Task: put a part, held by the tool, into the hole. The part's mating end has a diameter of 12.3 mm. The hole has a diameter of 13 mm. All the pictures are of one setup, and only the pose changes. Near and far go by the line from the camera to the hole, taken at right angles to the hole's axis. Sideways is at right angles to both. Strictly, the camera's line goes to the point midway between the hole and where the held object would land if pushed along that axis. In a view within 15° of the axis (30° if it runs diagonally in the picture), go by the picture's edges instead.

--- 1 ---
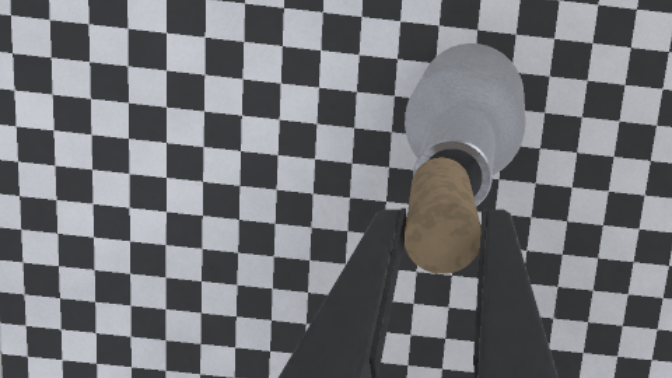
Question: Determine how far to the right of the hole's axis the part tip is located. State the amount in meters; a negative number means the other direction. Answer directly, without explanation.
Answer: -0.0019
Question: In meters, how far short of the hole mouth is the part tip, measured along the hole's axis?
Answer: 0.0107 m

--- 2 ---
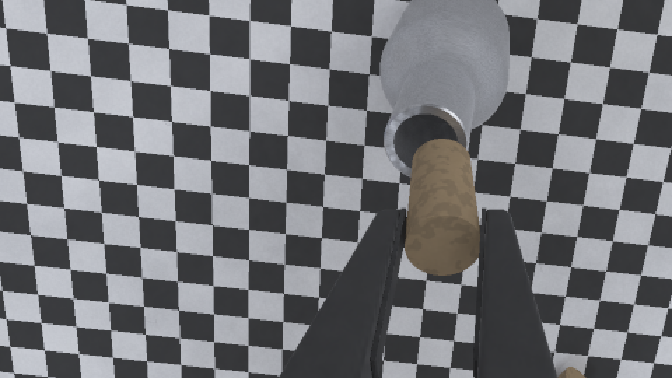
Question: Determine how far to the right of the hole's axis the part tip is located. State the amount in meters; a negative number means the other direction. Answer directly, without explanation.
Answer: 0.0039
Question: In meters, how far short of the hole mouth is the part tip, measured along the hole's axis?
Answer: 0.0027 m

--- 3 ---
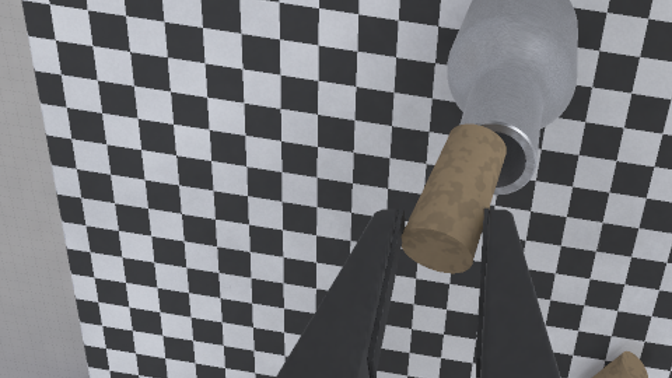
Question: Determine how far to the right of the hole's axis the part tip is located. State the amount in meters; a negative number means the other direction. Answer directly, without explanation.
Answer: -0.0038
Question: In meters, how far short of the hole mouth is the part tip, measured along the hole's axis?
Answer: 0.0023 m

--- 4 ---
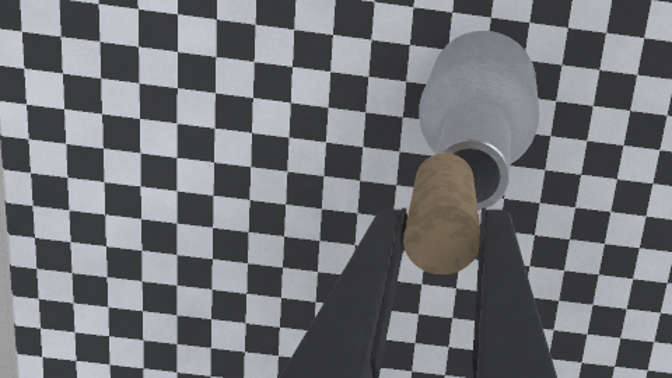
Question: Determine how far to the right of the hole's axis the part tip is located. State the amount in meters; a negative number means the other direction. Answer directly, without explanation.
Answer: -0.0051
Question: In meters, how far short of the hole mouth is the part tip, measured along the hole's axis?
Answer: 0.0114 m

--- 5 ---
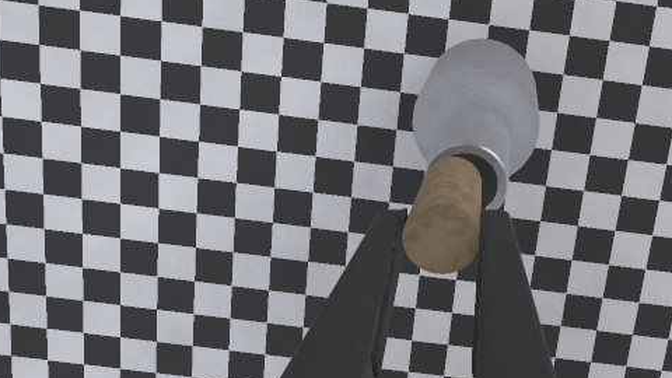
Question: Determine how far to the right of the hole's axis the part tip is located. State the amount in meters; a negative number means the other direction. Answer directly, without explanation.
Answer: -0.0025
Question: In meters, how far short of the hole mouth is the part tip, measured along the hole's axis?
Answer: 0.0006 m

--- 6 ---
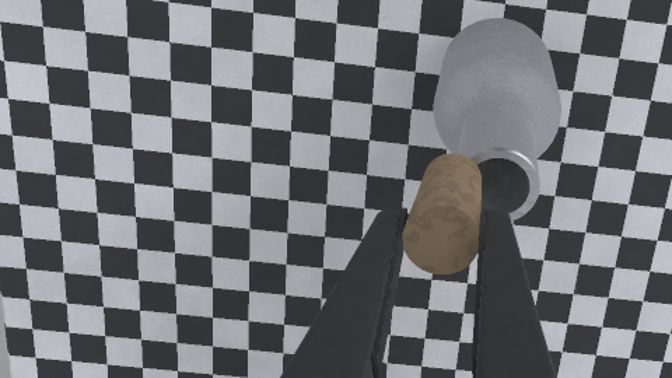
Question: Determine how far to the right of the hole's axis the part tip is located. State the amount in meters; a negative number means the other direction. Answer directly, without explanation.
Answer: -0.0091
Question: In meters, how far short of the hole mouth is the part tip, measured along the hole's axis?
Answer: 0.0005 m

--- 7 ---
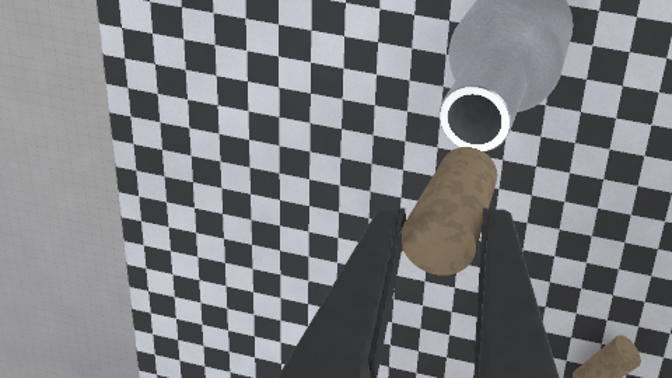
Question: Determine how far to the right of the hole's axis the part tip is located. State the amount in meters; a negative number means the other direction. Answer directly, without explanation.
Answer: 0.0037
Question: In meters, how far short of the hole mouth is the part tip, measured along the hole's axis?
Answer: 0.0248 m

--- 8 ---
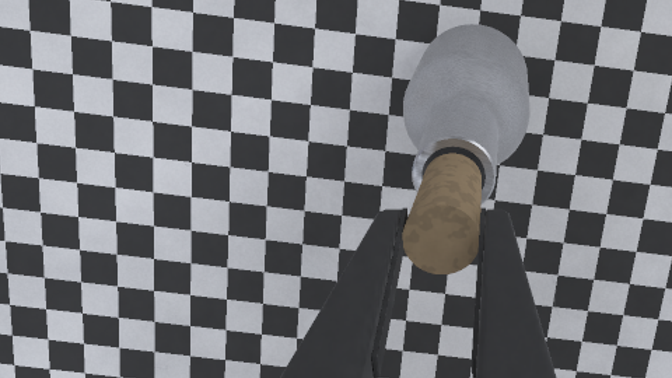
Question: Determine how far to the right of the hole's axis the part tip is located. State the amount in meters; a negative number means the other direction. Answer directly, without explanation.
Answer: 0.0000
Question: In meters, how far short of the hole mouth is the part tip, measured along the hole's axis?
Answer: 0.0020 m
